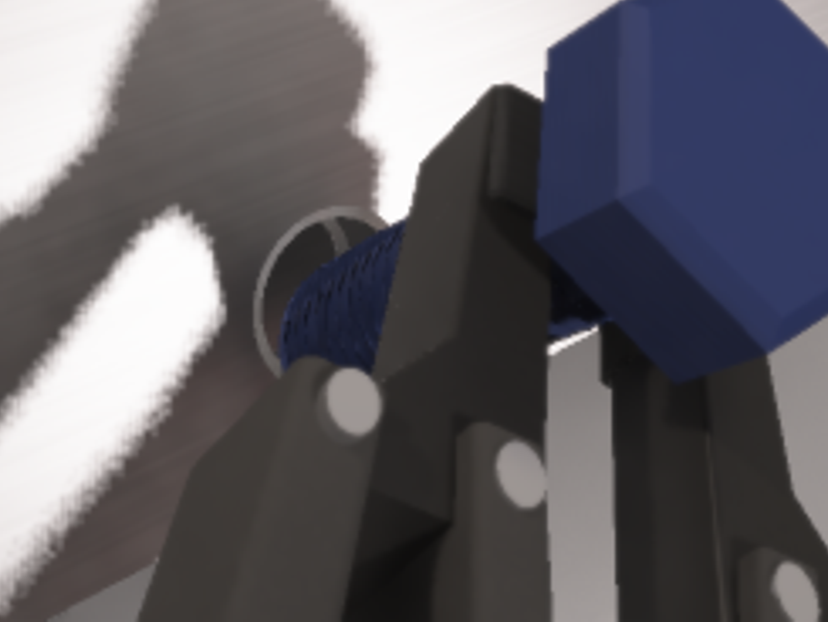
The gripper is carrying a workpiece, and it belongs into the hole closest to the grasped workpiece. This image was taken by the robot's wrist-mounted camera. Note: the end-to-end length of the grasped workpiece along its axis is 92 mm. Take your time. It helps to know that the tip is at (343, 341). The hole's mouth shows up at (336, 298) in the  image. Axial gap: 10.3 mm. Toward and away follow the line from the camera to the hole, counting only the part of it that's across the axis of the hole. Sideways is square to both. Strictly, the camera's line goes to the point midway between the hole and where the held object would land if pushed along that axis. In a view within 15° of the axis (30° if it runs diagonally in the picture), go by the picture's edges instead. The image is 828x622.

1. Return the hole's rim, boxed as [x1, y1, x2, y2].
[264, 217, 404, 383]

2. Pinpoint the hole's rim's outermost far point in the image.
(399, 322)

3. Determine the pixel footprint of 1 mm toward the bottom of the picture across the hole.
7.9

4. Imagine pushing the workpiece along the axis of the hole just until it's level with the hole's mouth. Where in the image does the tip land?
(320, 331)

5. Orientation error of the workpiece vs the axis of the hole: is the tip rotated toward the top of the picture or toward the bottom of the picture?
down

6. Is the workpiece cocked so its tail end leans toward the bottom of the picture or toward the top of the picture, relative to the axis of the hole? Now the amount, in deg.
18° up

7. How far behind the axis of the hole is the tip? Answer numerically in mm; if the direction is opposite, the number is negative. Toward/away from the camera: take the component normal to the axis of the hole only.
-1

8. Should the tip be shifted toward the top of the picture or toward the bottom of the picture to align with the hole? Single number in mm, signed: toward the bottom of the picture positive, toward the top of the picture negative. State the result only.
-5

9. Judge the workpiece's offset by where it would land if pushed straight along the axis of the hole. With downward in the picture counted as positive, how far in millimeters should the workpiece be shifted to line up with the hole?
-5 mm
